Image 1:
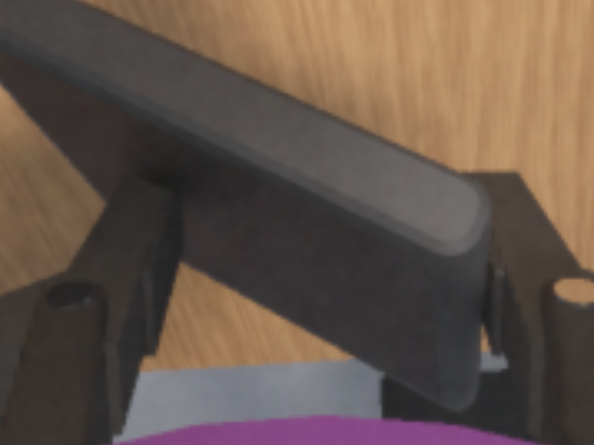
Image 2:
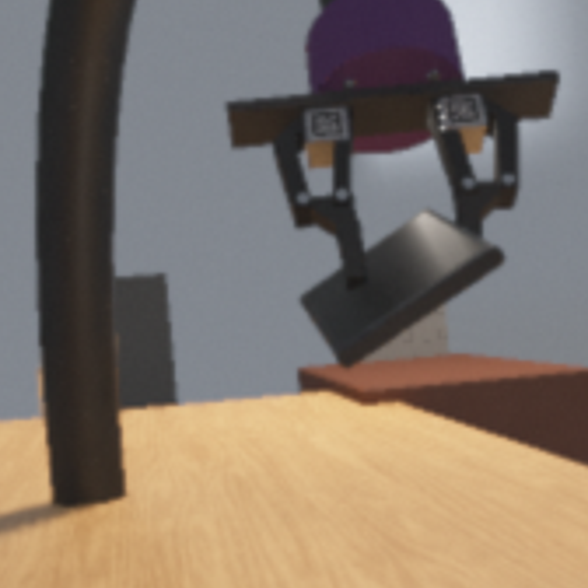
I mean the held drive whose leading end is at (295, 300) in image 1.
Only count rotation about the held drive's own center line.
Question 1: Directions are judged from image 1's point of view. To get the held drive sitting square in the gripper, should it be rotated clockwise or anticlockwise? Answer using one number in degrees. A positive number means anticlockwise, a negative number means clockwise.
+29

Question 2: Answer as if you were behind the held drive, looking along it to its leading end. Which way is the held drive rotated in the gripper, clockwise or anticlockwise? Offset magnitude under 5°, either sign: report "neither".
Clockwise

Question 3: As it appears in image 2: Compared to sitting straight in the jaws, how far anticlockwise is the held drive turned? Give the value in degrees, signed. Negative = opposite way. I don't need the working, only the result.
+29
